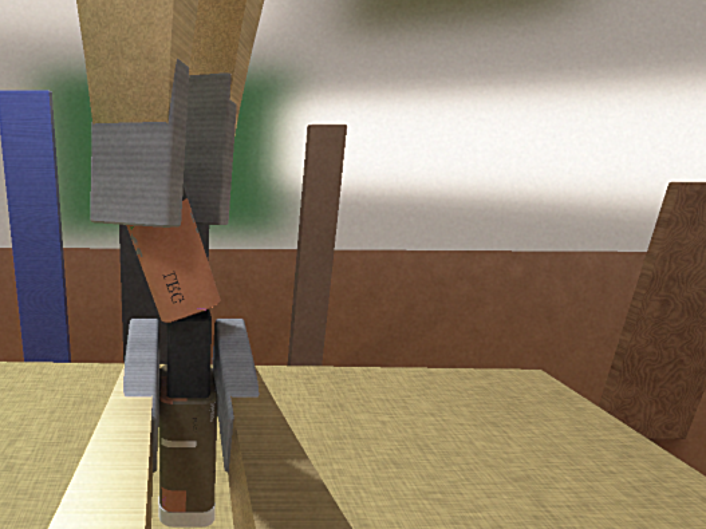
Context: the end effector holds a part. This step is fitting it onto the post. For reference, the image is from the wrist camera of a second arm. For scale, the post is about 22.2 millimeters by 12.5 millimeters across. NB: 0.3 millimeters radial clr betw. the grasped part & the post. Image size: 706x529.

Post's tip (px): [188, 308]
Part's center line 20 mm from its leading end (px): [163, 235]
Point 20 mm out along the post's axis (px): [188, 240]
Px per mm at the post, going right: 3.4
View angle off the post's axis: 72 degrees
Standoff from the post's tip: 3.0 mm
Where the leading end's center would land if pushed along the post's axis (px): [186, 310]
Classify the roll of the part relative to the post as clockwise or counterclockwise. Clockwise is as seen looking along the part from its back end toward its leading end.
Counterclockwise
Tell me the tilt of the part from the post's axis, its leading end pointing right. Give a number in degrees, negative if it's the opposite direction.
19
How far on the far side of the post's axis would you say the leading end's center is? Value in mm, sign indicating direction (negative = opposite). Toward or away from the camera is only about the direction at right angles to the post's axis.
-2.3
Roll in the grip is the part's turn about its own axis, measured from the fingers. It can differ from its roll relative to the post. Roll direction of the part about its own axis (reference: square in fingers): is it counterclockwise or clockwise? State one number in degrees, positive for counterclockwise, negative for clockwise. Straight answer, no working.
26
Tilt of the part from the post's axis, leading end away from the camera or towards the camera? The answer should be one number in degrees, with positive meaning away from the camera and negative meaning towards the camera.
1
